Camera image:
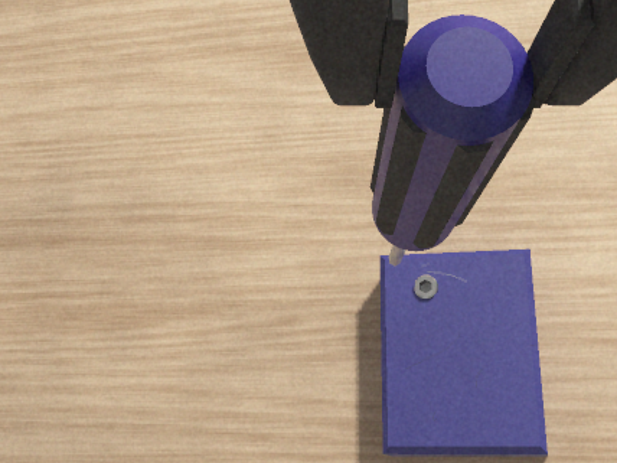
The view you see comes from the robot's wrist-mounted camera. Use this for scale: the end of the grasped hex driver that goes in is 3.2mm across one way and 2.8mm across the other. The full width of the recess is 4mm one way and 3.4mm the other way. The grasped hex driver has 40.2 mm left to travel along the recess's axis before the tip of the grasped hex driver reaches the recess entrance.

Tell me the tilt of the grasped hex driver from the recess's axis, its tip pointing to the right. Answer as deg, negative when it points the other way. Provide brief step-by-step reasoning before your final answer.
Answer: Tip at (394, 259)
50 mm back along its center line: (413, 212)
If it were straight, that would be at (355, 199)
The difference has a component of 55.9 px to the right
At about 5.18 px/mm, that's 55.9 / 5.18 = 10.8 mm
Its top leans asin(10.8 / 50) = 12° that way, so its tip points to the left
Answer: -12
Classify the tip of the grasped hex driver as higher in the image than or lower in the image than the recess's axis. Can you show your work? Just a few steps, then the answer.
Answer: Tip at (394, 259), recess at (425, 286)
Gap along the axis ≈ 40.2 mm
Pushed straight in, it lands at (415, 292)
Its miss has a component of 6.1 px toward the bottom of the picture
Scale that way ≈ 3.58 px/mm
Offset = 6.1 / 3.58 = 1.7 mm
Answer: lower
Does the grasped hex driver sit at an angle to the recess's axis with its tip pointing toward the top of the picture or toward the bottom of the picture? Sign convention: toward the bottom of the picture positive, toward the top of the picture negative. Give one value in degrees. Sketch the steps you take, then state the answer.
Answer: Tip at (394, 259)
50 mm back along its center line: (413, 212)
If it were straight, that would be at (355, 199)
The difference has a component of 14.0 px toward the bottom of the picture
At about 5.06 px/mm, that's 14.0 / 5.06 = 2.8 mm
Its top leans asin(2.8 / 50) = 3° that way, so its tip points toward the top of the picture
Answer: -3
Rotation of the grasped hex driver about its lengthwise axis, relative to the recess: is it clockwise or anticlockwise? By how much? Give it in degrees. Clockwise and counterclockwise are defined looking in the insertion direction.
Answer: Unclear from this view: probably between 24° clockwise and 6° anticlockwise. A closer look or another angle would help.
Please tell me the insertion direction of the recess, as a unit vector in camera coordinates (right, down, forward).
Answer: [0.22, 0.41, 0.89]
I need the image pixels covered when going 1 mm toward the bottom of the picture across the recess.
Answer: 3.6
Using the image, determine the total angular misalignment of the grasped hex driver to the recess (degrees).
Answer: 13
